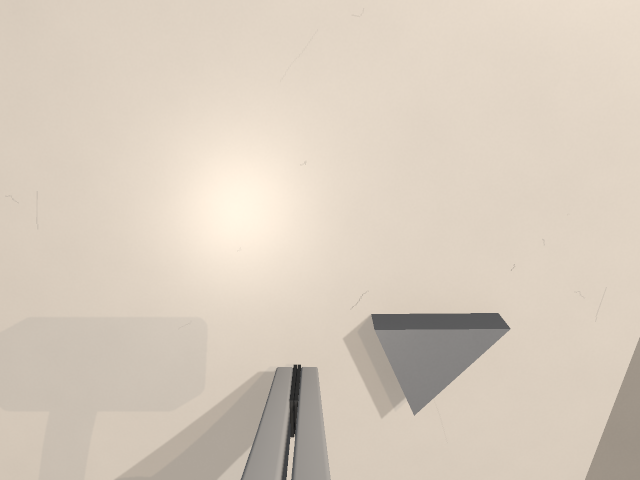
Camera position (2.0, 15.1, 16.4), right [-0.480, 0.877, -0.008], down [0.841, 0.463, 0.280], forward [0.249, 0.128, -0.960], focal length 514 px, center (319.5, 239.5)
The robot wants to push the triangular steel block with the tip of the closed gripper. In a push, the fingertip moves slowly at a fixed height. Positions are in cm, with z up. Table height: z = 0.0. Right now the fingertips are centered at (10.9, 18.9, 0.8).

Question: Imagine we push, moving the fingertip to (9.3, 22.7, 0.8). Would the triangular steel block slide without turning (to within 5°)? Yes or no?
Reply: No

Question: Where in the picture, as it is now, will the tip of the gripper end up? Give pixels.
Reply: (416, 392)

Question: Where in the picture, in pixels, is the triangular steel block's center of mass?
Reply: (429, 350)

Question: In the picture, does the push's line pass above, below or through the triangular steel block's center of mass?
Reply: Below it
